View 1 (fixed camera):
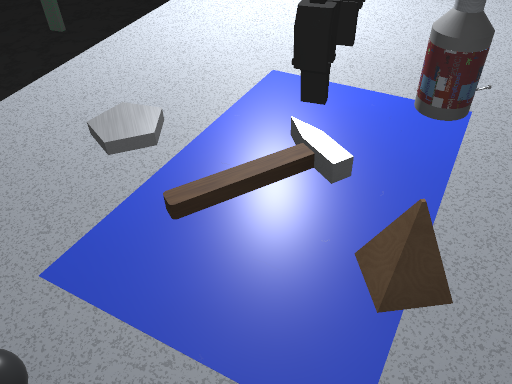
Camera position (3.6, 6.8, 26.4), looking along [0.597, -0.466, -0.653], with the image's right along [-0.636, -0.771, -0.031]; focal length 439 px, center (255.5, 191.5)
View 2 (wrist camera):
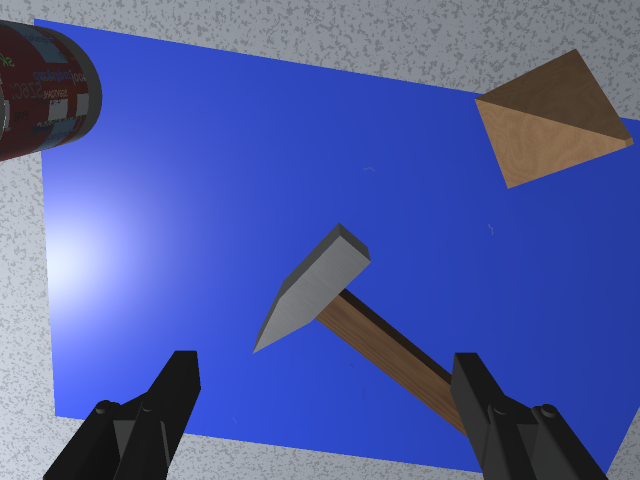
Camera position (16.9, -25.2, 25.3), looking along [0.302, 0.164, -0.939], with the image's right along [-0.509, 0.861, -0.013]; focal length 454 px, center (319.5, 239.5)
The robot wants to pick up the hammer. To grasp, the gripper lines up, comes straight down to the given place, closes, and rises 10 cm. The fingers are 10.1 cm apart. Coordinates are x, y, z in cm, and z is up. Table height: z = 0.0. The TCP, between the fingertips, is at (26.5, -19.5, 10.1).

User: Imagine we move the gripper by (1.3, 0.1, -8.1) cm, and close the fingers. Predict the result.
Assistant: It's held firmly, and lifts cleanly.
